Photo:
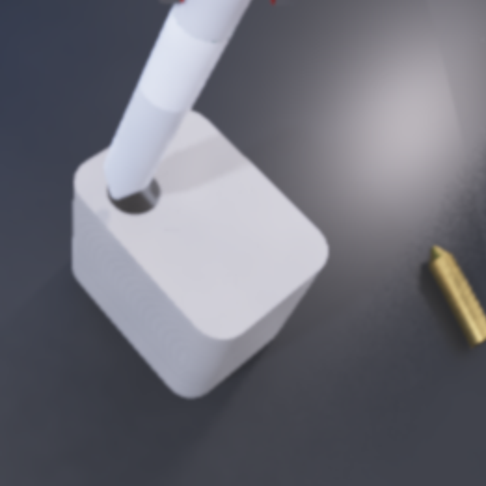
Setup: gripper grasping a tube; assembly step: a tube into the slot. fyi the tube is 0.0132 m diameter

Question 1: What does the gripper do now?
Swing the tube's upper end 11 degrees to the left, pivoting on its tip. Shift the tube 4.7 mm to the right and 4.3 mm away from the viewer. Then push it straight in.
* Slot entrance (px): [133, 191]
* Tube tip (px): [116, 193]
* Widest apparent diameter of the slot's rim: 55 px
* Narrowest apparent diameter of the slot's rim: 46 px
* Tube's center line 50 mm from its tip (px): [174, 76]
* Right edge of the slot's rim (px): [160, 195]
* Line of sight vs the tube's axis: 35 degrees
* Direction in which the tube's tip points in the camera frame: [-0.33, 0.51, 0.80]
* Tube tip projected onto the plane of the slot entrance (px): [115, 201]
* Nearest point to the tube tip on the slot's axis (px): [135, 183]
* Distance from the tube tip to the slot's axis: 6.3 mm
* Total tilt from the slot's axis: 11 degrees
